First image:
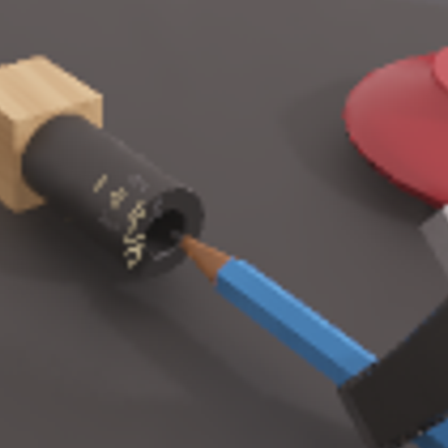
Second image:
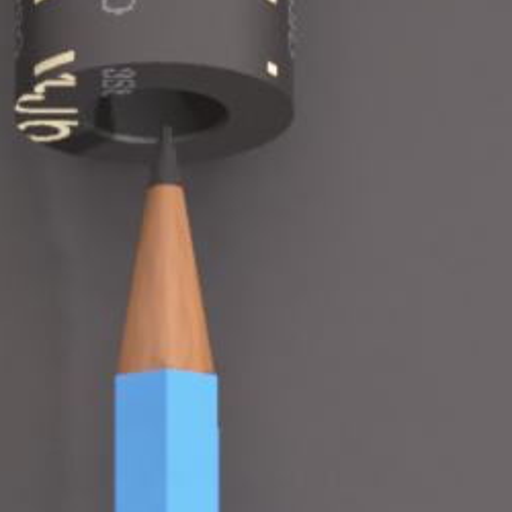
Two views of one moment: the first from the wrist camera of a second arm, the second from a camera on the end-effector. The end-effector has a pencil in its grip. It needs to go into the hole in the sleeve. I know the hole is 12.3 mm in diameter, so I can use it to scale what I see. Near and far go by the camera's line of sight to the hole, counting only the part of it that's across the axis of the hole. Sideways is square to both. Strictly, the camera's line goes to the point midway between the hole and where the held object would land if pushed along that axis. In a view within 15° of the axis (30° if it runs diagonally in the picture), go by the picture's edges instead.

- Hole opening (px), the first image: [165, 233]
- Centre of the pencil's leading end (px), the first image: [171, 232]
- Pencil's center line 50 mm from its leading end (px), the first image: [310, 336]
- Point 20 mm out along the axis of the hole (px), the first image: [217, 272]
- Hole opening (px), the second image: [154, 116]
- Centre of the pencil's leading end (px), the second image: [165, 127]
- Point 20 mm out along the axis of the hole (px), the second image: [154, 343]
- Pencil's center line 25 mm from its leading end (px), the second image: [165, 413]
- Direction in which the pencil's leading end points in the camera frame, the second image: [0.00, -0.99, 0.11]
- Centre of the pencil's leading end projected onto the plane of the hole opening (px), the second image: [165, 114]
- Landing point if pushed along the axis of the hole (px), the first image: [168, 230]
